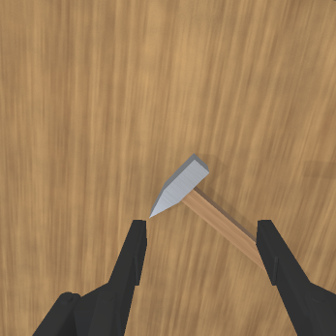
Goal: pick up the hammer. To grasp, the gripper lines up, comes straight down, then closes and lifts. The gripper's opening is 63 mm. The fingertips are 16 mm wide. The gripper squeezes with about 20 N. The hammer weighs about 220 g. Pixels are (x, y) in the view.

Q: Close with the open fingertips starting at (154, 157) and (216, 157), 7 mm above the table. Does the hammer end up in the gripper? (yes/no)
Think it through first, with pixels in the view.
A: Way in: clear.
The fingers overlap it by 13 mm from their tips.
They meet a corner or a slope.
That's too steep for friction to hold.
Answer: no
